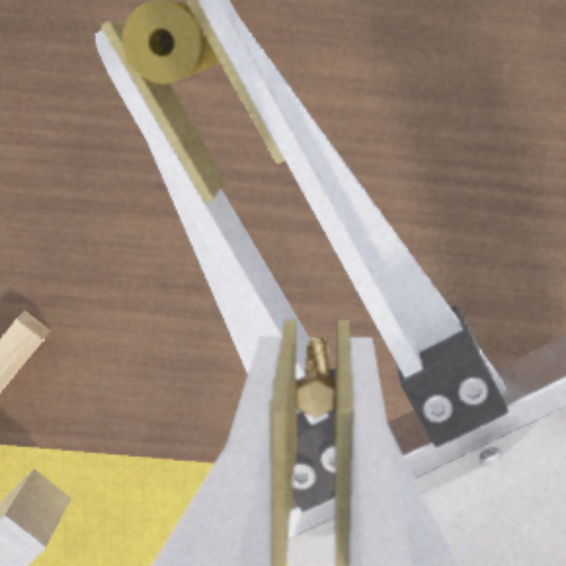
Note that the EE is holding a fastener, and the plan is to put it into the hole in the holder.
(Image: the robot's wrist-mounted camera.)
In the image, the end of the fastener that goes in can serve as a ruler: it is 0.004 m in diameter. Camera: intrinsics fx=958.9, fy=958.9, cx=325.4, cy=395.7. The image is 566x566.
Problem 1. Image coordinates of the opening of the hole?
(161, 42)

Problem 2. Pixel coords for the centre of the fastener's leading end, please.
(317, 346)

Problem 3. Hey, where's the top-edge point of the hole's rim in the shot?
(160, 28)

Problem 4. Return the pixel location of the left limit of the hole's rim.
(147, 42)

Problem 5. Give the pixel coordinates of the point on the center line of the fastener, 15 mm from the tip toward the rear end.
(316, 382)

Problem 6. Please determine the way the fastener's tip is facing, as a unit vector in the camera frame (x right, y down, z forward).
[0.01, -0.42, 0.91]

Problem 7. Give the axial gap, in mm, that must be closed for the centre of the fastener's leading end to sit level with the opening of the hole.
Can't tell exactly from nearly end-on: probably 17 to 36 mm. A look from the side would settle it.

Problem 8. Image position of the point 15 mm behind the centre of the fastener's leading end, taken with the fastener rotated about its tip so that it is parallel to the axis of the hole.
(316, 376)

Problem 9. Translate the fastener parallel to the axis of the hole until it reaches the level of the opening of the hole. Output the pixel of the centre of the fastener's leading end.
(319, 309)

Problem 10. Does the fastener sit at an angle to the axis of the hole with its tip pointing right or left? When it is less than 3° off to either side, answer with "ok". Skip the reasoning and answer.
ok

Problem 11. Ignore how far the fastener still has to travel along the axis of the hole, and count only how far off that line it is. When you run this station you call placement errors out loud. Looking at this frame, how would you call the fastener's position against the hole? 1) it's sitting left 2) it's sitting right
2

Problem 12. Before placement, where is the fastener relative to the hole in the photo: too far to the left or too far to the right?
It's too far to the right.

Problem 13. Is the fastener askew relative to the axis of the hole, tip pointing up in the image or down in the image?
Up

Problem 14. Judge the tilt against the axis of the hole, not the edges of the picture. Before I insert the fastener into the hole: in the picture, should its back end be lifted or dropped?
Lifted

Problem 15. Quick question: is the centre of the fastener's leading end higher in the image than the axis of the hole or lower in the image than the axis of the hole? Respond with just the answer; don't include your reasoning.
Lower
